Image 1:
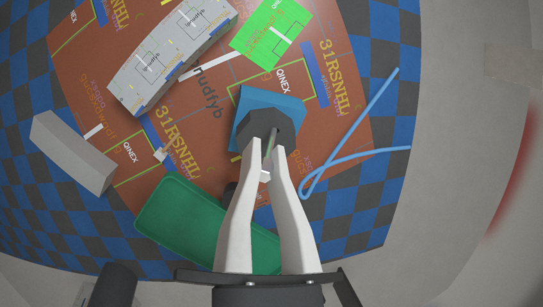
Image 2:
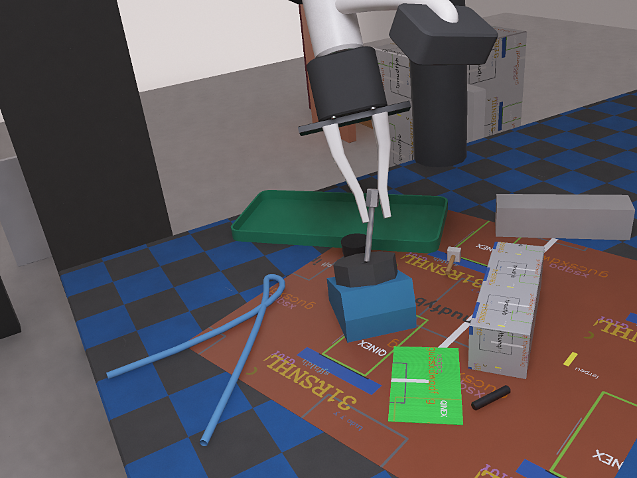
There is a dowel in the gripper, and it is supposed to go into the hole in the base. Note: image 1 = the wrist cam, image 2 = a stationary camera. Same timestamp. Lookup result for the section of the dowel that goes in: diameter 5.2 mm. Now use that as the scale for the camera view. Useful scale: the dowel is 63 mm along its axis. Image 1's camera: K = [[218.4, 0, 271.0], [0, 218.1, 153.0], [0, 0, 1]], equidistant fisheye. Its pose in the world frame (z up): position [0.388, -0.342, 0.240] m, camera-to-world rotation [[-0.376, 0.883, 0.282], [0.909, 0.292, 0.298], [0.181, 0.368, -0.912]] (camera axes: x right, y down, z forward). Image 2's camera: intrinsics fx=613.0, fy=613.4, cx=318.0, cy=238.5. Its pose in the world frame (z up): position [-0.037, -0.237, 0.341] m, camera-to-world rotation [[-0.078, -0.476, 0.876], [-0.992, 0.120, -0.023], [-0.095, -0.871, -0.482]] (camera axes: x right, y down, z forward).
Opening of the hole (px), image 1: (276, 131)
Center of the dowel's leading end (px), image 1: (274, 130)
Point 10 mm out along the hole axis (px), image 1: (277, 138)
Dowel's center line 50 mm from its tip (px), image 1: (266, 164)
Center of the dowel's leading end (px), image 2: (367, 260)
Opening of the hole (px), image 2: (363, 262)
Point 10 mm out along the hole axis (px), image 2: (362, 251)
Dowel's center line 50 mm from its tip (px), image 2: (372, 204)
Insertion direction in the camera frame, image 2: [0.16, 0.97, 0.17]
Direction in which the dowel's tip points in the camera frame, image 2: [-0.07, 0.98, 0.17]
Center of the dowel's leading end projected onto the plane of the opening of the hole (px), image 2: (367, 262)
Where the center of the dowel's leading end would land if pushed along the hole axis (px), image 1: (273, 128)
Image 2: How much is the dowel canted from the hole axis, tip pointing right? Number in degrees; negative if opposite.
-14
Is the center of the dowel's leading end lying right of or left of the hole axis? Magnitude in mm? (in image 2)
Right, 3.1 mm
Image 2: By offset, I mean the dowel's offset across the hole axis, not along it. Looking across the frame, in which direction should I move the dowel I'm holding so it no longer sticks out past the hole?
To the left.
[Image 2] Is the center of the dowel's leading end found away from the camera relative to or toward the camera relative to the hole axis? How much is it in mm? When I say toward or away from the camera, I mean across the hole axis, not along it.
Toward, 1.3 mm
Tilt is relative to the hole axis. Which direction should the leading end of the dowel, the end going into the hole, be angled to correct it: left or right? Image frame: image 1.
left
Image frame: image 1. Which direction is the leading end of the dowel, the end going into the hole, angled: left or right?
right
